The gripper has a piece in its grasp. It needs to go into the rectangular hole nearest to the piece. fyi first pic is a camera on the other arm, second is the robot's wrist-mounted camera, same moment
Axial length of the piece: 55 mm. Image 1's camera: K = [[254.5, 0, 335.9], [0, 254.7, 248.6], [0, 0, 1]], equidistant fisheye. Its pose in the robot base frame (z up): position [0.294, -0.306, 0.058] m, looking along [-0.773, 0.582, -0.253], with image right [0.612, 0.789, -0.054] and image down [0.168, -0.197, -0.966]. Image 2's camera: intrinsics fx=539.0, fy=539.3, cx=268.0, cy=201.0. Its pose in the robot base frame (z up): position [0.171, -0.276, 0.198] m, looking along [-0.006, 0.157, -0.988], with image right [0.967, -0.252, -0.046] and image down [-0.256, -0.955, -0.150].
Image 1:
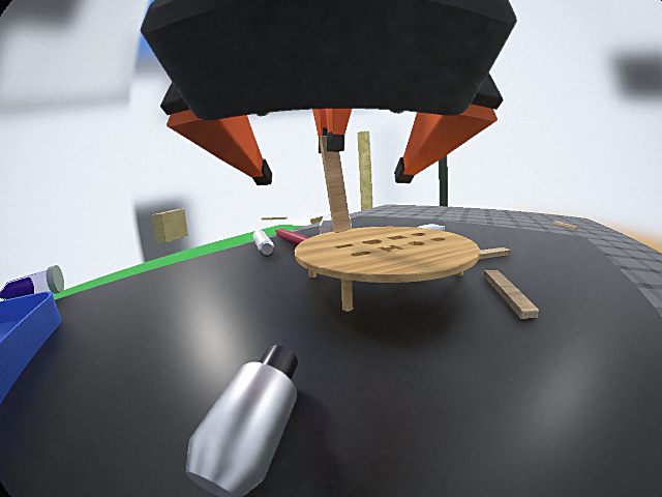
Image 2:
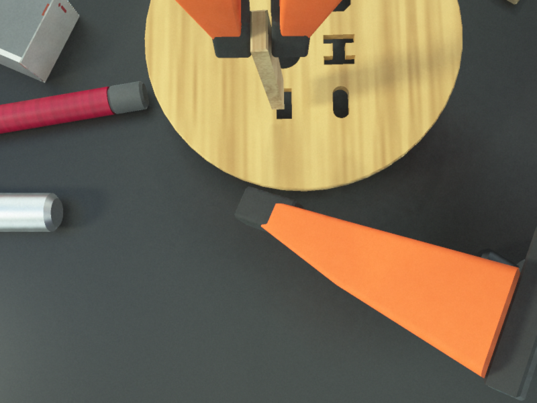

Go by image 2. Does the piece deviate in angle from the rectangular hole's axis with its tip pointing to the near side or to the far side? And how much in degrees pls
Far side, 5°
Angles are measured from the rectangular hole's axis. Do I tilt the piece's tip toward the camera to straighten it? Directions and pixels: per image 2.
Yes.
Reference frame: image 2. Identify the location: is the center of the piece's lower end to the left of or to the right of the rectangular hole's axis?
Left
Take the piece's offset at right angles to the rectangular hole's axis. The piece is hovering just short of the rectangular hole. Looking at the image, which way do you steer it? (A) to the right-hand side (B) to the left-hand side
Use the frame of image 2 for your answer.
A
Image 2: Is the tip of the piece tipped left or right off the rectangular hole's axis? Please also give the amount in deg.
Right, 3°
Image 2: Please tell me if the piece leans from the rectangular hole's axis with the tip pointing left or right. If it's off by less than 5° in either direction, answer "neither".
neither
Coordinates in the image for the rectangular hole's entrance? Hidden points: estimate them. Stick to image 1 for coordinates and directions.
(344, 246)
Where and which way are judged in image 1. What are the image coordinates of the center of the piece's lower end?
(342, 231)
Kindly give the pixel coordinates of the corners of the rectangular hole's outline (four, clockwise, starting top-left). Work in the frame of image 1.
(334, 246), (350, 243), (354, 245), (337, 248)
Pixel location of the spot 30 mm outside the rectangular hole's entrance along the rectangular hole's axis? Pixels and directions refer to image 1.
(341, 193)
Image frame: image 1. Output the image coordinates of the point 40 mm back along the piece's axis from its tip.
(331, 162)
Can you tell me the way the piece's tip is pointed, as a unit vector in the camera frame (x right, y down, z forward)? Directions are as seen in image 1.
[0.15, 0.96, 0.24]
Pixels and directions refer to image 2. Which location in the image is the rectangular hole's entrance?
(284, 103)
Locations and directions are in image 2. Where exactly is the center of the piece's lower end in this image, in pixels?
(277, 95)
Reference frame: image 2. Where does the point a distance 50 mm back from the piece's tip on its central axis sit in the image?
(261, 38)
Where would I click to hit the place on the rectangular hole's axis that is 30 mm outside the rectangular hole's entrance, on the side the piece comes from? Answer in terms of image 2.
(282, 68)
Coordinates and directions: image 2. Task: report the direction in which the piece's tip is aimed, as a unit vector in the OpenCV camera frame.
[0.09, 0.07, 0.99]
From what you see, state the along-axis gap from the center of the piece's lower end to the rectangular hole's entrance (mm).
8.4 mm
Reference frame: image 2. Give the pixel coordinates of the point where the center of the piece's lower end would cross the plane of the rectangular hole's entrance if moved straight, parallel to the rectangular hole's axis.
(278, 103)
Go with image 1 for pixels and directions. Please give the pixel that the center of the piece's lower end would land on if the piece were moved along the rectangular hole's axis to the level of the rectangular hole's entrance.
(343, 245)
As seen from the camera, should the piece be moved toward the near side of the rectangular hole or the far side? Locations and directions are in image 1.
near
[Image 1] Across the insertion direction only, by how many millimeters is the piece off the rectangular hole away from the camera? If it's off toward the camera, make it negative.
+1.7 mm
